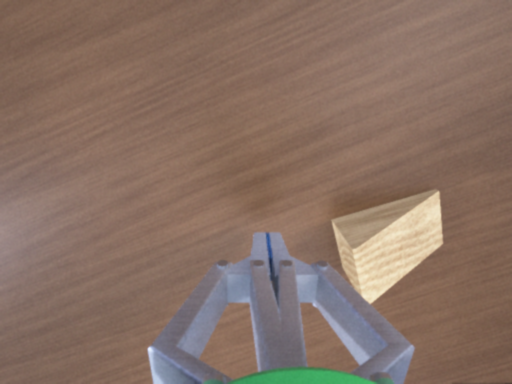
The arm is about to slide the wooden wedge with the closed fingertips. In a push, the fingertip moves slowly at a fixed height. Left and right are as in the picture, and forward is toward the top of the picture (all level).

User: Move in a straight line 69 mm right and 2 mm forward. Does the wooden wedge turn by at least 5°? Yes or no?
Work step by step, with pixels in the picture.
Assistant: The push goes from (266, 243) to (390, 239).
In the picture, it goes mostly right.
The center of mass is at (381, 244). Projected to the push's height, it's at (392, 255).
The push's line passes above the center of mass.
Pushing right, above the center of mass, turns it clockwise.
Answer: Yes
